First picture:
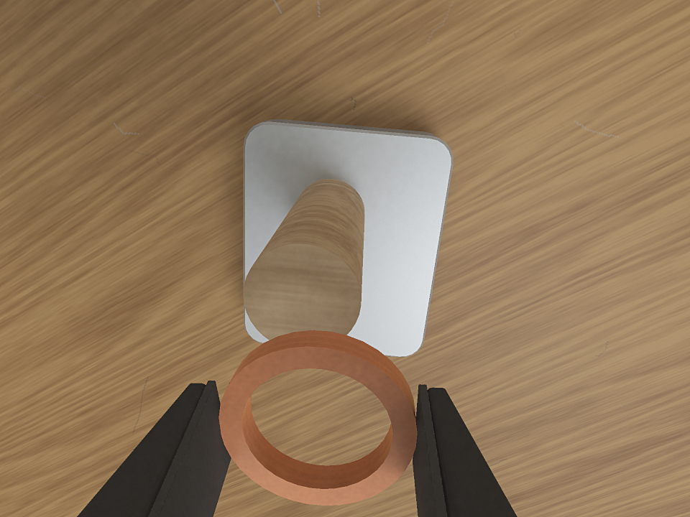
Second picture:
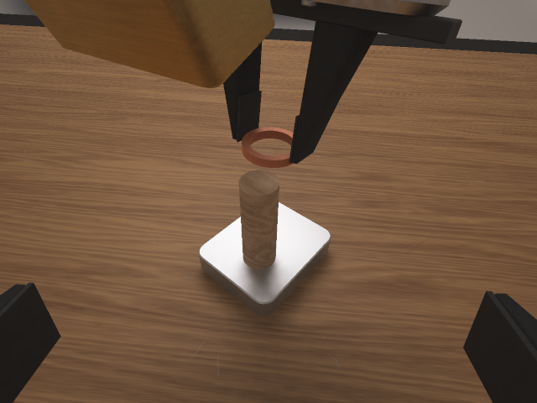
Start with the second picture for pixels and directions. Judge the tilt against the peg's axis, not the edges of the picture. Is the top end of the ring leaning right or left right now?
Right

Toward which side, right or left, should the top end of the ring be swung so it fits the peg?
left

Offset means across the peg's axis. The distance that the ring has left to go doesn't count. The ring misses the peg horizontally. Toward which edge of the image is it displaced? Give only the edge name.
right

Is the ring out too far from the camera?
Yes

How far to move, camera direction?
14.6 mm toward the camera.

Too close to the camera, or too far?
Too far.
